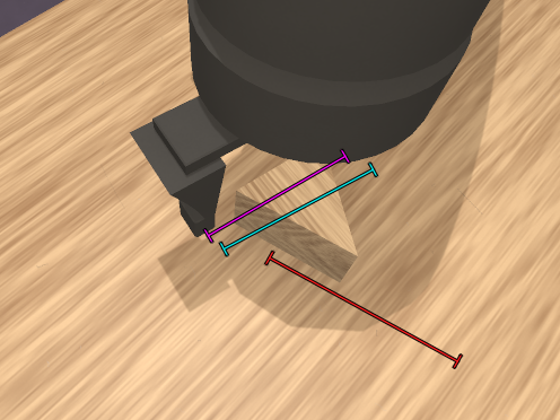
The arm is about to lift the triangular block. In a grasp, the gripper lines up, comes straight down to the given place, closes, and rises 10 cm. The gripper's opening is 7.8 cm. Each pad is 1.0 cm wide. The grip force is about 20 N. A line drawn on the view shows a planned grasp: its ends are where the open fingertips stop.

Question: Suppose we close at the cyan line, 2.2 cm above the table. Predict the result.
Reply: It's held firmly, and lifts cleanly.
